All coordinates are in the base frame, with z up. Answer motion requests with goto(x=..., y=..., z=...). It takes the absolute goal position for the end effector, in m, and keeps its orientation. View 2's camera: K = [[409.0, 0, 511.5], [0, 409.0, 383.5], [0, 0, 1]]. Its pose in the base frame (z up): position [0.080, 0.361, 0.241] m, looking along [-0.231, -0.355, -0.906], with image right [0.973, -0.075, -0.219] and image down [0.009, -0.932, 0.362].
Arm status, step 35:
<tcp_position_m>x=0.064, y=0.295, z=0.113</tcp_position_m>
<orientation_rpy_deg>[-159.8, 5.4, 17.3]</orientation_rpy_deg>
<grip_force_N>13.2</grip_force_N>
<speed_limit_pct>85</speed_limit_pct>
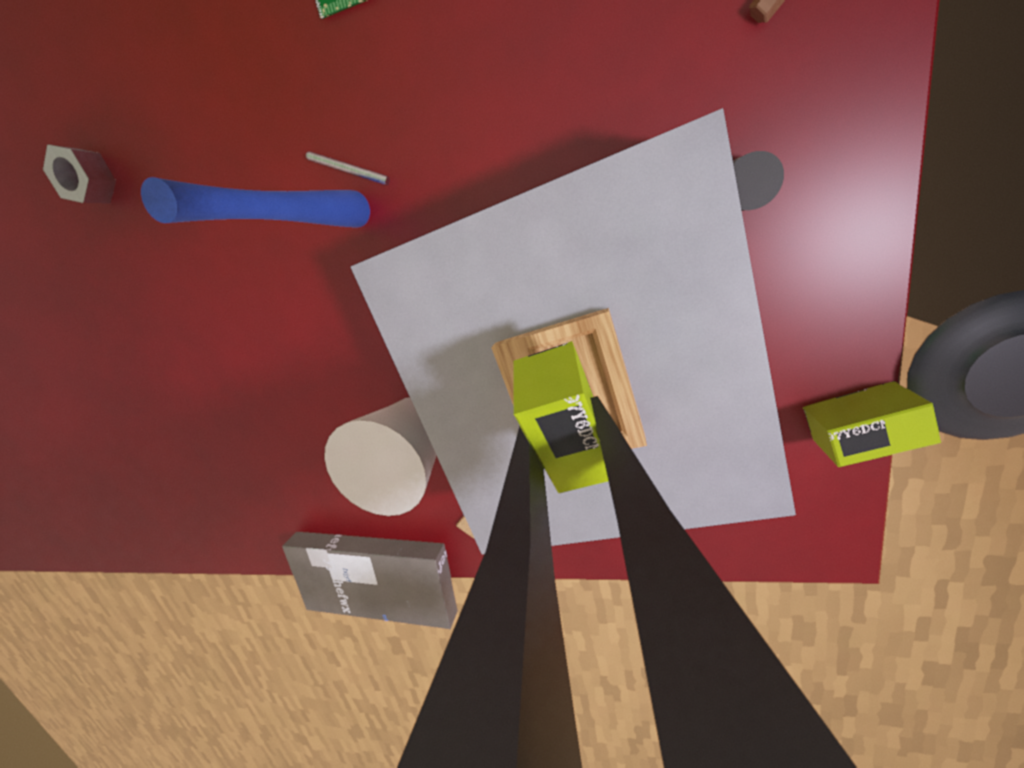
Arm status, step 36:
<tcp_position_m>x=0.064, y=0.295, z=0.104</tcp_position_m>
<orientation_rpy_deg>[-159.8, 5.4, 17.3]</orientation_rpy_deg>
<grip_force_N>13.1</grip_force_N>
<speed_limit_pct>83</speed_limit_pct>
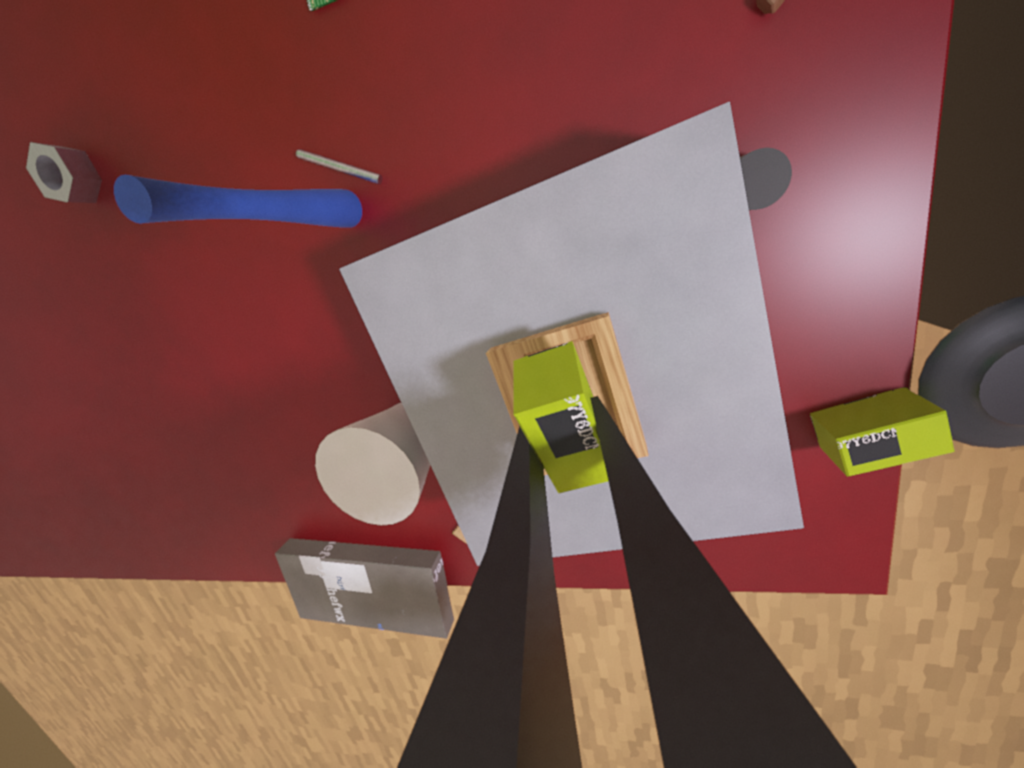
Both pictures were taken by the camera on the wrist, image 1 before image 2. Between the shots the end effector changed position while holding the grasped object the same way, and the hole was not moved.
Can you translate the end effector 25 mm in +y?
goto(x=0.064, y=0.320, z=0.104)
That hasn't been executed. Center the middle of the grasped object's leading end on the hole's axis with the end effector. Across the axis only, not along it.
goto(x=0.069, y=0.288, z=0.104)
